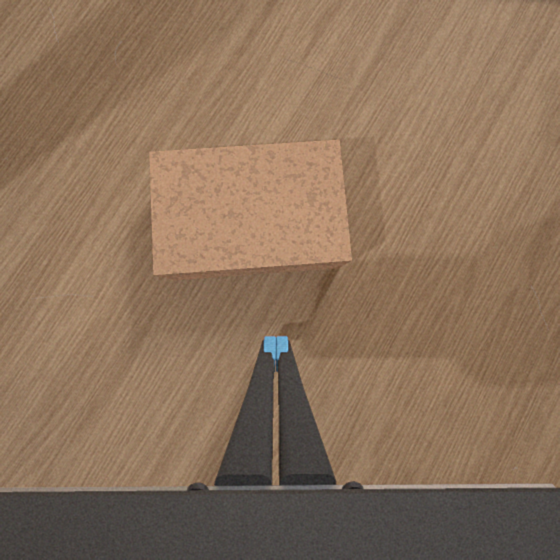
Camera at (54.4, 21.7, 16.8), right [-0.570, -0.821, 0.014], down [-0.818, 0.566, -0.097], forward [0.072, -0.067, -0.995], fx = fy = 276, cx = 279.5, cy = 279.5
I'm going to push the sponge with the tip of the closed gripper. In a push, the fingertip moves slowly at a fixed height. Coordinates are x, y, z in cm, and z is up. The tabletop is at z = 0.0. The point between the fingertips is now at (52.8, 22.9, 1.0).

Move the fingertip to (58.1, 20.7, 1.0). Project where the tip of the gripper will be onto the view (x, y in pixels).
(255, 243)

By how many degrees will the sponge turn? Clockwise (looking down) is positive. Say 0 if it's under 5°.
0

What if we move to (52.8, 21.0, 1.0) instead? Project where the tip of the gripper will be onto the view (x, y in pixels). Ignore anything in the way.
(303, 323)

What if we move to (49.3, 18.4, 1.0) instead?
(375, 348)
